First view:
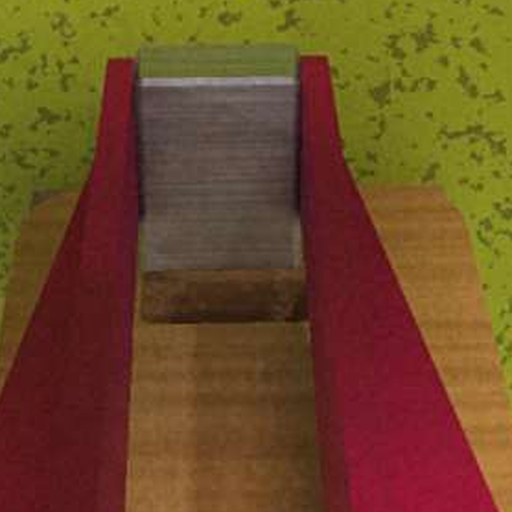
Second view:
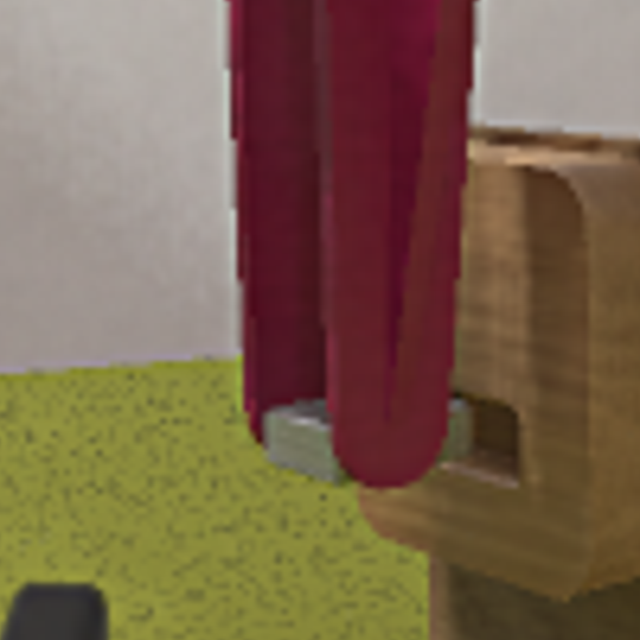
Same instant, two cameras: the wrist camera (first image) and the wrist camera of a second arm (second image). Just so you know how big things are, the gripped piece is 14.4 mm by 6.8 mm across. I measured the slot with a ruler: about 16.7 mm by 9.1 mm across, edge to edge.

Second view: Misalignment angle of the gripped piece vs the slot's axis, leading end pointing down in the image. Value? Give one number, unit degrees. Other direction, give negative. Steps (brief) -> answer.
Leading end at (434, 420)
20 mm back along its center line: (300, 447)
If it were straight, that would be at (300, 447)
The difference has a component of 0.0 px up in the image
At about 8.76 px/mm, that's 0.0 / 8.76 = 0.0 mm
Its back end leans asin(0.0 / 20) = 0° that way
So: 0
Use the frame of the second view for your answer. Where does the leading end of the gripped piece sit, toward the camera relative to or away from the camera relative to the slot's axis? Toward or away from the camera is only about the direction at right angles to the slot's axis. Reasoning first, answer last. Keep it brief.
The second view: leading end at (434, 420), slot at (470, 434)
The first view: leading end at (220, 251), slot at (227, 287)
Let g be the gap along the axis, d the offset away from the second view's camera, and s the offset downward in the second view
s ≈ -2.6 mm
In the second view it looks 3.9 mm out along the axis: 0.77 g + 0.63 d = 3.9
In the first view it looks -0.6 mm across the axis (right is positive): 0.95 d - 0.31 s = -0.6
Solving: g = 6.3 mm, d = -1.5 mm
So: Toward
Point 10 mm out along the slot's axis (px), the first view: (226, 199)
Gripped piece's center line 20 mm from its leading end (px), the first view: (217, 61)
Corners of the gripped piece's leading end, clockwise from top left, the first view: (148, 234), (291, 231), (294, 269), (146, 271)
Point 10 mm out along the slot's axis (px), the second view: (407, 448)
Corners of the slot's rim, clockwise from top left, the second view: (426, 387), (515, 410), (517, 484), (428, 458)
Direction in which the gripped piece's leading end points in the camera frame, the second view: [0.79, -0.05, 0.61]
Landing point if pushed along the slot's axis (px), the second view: (473, 412)
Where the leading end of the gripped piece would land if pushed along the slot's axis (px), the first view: (221, 307)
